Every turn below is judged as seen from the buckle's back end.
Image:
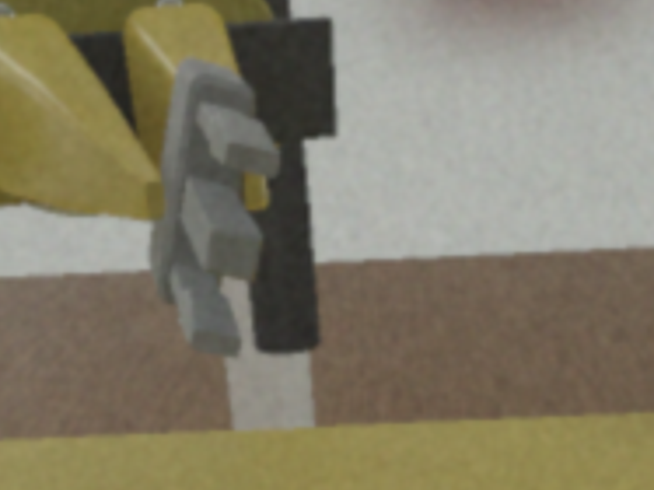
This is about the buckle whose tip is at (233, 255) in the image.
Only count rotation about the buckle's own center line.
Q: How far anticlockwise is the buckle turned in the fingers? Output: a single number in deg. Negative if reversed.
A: +17
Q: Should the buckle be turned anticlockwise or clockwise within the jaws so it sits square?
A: Clockwise
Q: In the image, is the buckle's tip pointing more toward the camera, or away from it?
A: Toward
